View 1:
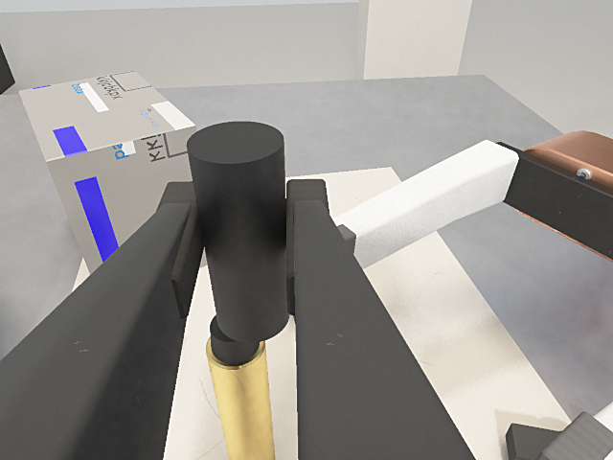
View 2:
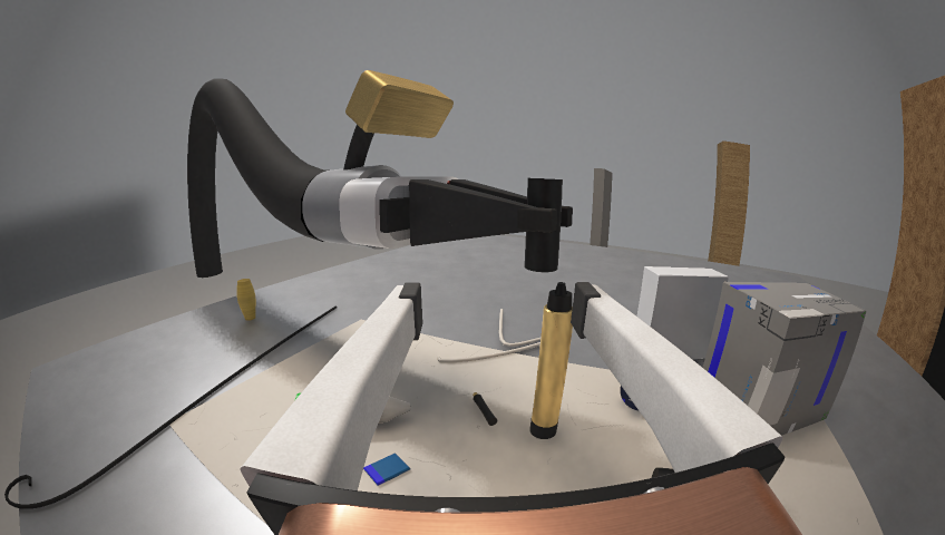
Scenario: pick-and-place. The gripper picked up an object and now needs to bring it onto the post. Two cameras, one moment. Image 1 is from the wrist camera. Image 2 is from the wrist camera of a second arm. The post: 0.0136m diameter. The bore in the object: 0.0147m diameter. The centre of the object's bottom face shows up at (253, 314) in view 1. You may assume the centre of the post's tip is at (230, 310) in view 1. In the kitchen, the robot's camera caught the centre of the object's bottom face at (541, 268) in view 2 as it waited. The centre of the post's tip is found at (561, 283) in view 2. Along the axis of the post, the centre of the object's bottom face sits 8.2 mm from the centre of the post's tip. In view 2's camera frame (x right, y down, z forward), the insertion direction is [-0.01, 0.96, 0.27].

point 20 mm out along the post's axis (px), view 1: (221, 251)
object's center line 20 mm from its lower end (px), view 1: (247, 248)
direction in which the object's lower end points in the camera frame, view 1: [0.01, 0.80, 0.60]
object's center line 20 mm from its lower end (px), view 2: (543, 228)
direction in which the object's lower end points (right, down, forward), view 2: [-0.01, 0.96, 0.27]
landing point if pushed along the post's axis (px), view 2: (540, 283)
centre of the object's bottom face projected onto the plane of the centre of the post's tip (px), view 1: (256, 337)
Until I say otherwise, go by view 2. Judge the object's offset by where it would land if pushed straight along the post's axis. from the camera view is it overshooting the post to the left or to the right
to the left
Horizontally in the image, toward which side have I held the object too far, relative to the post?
The left.
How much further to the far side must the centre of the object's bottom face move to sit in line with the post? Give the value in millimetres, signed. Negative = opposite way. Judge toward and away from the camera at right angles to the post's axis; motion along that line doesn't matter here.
3.9
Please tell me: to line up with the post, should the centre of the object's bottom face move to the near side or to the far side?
far side
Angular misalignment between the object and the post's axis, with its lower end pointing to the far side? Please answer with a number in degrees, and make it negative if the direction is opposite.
0
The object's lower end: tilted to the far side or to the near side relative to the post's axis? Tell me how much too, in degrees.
0 degrees
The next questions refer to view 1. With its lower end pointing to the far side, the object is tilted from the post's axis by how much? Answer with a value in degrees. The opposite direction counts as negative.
0
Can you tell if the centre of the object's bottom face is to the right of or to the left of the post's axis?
right
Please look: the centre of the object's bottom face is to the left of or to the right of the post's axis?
right
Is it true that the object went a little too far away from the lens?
No
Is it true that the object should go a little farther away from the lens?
Yes
